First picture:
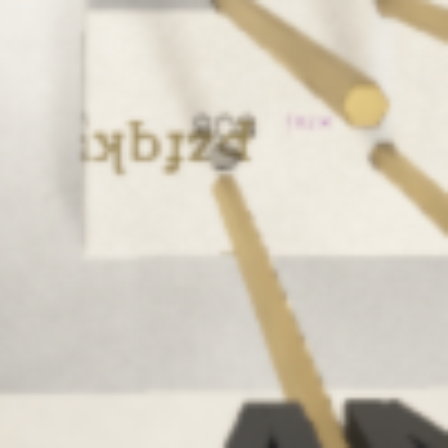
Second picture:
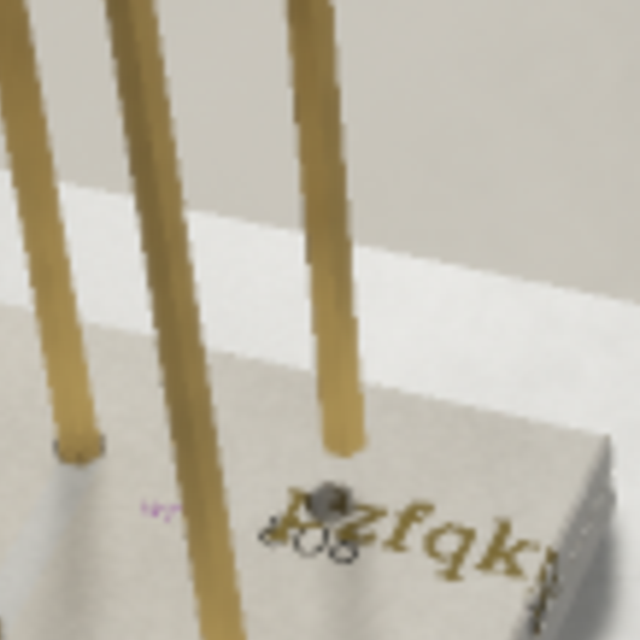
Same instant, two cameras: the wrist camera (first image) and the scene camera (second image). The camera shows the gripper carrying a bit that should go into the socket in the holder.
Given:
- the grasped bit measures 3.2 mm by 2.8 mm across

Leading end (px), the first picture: [225, 187]
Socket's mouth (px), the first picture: [224, 157]
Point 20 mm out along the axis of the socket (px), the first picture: [245, 193]
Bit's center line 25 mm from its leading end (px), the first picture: [249, 247]
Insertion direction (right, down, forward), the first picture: [-0.05, -0.22, 0.97]
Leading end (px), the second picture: [344, 443]
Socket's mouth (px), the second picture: [329, 502]
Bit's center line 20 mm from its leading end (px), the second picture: [326, 222]
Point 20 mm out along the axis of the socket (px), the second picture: [303, 290]
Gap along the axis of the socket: 2.9 mm
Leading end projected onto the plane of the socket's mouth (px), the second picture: [347, 473]
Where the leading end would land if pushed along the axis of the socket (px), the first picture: [222, 182]
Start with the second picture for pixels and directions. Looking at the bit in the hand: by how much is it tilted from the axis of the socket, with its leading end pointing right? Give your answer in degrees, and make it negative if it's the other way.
-2
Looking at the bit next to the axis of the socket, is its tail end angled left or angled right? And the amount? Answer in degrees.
Right, 2°
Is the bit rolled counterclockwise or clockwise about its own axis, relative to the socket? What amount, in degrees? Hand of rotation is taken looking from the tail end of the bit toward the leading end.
Can't tell exactly from this view: somewhere between 23° clockwise and 14° counterclockwise. I'd look again from closer, or from another side.
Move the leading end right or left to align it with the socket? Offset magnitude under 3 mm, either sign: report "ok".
ok
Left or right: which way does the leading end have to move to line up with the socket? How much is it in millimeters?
Left, 1.4 mm
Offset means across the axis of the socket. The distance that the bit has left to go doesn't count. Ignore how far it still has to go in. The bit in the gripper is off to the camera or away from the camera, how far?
Away from the camera, 2.5 mm.
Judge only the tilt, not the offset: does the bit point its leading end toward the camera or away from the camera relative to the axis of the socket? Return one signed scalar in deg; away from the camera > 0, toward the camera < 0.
-1
